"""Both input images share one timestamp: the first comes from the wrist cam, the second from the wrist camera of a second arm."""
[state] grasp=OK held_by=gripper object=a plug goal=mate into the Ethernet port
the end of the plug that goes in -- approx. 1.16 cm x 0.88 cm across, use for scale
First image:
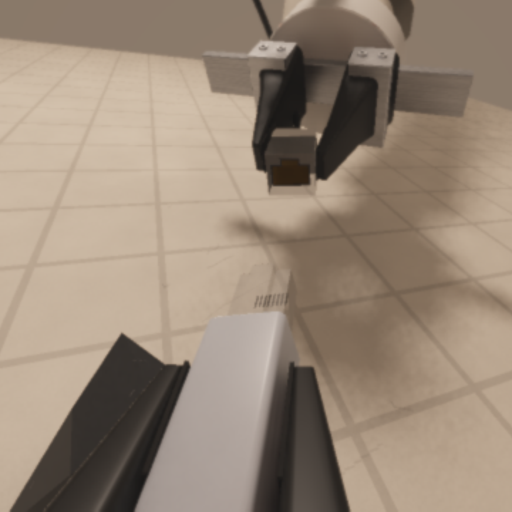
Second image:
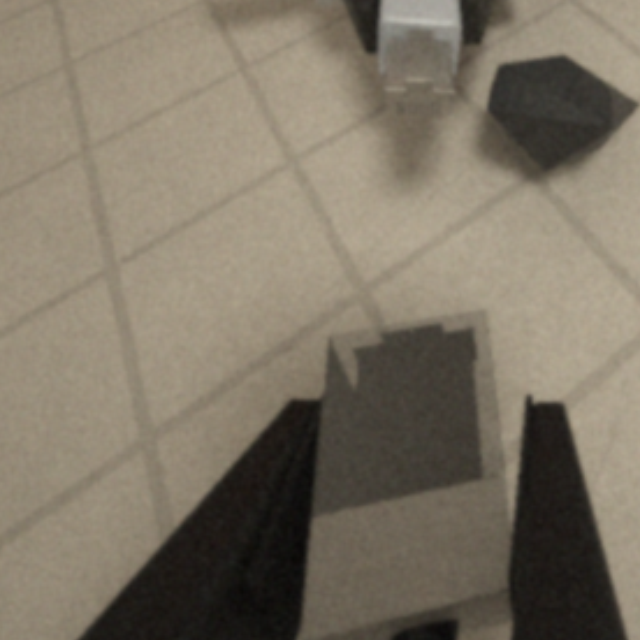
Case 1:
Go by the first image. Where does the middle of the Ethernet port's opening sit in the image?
(290, 175)

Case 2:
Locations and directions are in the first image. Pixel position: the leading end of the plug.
(269, 281)

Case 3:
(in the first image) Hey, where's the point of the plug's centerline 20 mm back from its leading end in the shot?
(250, 362)

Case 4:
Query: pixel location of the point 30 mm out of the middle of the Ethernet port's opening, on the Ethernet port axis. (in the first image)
(280, 228)

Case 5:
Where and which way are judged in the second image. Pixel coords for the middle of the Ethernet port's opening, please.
(418, 354)

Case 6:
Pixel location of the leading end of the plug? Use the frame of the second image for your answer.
(418, 104)

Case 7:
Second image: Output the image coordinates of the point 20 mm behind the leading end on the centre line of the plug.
(419, 36)

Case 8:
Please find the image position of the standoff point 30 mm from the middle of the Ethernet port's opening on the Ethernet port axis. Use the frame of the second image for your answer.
(413, 160)

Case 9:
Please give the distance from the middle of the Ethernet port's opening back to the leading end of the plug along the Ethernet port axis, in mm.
46.1

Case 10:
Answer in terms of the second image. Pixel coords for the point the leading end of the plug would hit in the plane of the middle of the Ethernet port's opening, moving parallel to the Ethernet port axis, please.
(428, 366)

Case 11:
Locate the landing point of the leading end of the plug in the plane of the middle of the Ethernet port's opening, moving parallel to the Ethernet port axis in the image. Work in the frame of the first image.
(289, 184)

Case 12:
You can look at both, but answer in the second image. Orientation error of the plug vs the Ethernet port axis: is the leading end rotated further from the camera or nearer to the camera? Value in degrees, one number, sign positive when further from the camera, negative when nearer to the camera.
-0.1

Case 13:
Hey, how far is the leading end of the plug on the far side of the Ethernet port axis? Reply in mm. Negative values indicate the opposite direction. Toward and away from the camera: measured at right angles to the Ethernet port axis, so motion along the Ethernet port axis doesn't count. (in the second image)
3.3

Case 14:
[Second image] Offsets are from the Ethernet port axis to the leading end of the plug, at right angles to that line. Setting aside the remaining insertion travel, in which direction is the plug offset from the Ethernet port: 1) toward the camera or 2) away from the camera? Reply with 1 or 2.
2

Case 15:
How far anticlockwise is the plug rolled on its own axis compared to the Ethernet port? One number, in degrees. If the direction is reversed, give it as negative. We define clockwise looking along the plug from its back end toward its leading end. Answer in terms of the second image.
9.3

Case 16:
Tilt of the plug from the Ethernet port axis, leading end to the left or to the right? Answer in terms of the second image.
Left
